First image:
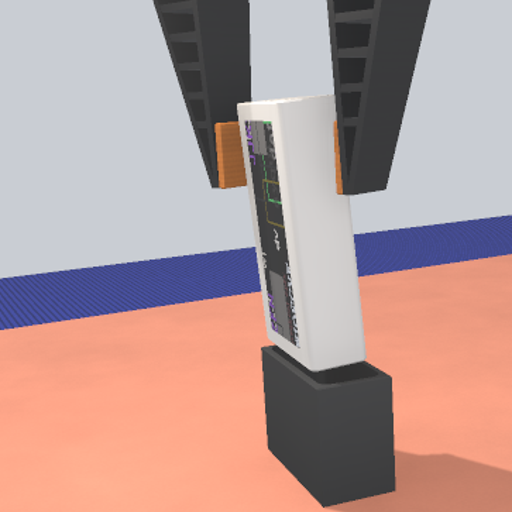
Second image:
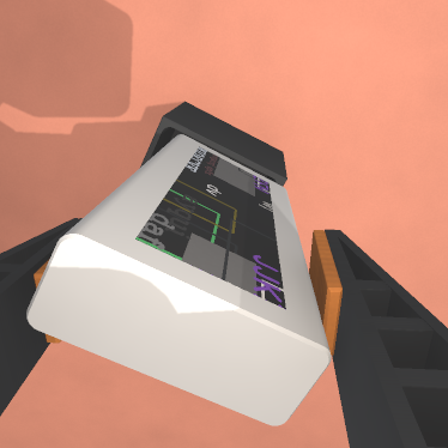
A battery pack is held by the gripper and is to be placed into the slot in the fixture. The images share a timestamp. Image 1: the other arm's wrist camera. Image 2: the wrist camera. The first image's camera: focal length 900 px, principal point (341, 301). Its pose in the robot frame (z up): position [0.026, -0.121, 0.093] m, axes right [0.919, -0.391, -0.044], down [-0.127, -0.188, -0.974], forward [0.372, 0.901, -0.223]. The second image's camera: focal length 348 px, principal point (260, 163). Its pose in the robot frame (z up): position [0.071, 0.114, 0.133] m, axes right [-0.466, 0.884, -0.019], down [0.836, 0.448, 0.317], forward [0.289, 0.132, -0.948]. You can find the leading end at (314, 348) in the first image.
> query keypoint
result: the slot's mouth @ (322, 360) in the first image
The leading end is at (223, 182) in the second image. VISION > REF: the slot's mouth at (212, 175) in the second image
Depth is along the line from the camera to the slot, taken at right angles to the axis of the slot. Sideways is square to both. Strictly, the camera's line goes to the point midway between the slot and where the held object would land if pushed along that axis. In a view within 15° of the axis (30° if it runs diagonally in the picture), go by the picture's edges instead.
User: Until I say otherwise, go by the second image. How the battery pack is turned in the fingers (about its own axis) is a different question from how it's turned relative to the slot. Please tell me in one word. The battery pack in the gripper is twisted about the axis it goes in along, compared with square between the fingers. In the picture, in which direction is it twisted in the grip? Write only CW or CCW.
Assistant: CW
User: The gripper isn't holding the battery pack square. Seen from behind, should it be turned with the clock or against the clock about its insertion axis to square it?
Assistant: It should be turned against the clock.
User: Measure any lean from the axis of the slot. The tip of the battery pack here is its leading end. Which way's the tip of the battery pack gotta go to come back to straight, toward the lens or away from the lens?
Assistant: Toward
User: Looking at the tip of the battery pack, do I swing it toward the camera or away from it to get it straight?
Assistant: Toward
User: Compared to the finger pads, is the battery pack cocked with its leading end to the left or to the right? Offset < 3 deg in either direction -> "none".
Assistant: none
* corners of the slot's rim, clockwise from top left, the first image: (268, 347), (322, 338), (382, 375), (321, 385)
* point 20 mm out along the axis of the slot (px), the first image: (318, 294)
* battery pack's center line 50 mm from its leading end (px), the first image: (294, 182)
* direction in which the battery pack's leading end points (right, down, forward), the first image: [0.11, 0.96, 0.24]
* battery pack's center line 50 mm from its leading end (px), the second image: (204, 257)
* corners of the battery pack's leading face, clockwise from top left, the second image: (179, 133), (287, 190), (265, 227), (158, 173)
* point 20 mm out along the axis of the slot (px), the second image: (203, 198)
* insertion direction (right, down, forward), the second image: [0.02, -0.32, 0.95]
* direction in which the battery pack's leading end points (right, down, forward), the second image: [-0.02, -0.26, 0.96]
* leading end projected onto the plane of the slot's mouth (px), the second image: (224, 179)
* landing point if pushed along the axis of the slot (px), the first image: (315, 356)
